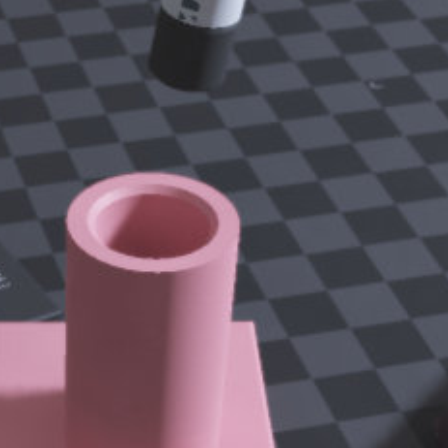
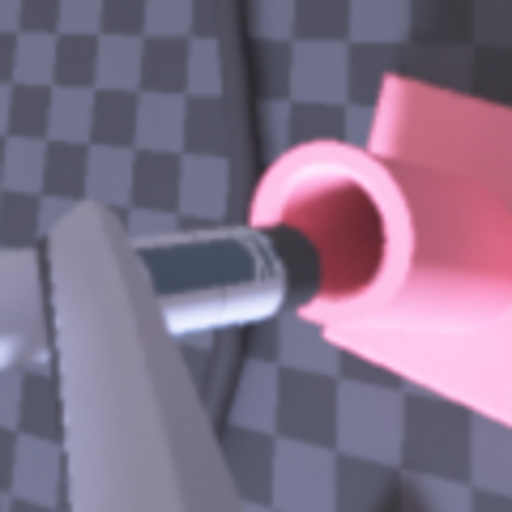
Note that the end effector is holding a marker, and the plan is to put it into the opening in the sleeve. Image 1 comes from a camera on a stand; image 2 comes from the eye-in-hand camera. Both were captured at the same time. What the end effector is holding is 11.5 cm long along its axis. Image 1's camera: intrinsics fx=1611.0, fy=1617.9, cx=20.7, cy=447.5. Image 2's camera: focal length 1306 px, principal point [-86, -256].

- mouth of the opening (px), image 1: [152, 220]
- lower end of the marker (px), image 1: [185, 75]
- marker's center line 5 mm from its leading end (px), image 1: [191, 46]
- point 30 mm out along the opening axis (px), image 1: [162, 52]
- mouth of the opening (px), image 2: [328, 231]
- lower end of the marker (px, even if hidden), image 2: [289, 265]
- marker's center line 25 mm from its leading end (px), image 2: [190, 280]
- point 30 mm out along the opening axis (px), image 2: [231, 215]
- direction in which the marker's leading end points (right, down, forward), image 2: [0.72, 0.19, 0.66]
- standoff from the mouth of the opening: 22 mm
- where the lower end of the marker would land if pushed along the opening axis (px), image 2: [359, 274]
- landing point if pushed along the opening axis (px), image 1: [177, 197]
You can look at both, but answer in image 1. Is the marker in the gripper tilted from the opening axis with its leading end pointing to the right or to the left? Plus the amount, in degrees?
8° left
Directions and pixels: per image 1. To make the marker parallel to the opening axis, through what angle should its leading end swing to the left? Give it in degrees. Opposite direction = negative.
-8
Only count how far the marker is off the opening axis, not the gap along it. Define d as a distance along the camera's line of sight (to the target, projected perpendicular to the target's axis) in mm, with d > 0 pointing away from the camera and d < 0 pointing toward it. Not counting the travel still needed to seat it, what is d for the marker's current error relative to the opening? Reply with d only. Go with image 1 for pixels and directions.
7
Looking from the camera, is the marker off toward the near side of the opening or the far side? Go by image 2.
Near side
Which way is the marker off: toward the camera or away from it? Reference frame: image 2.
Toward the camera, 6 mm.
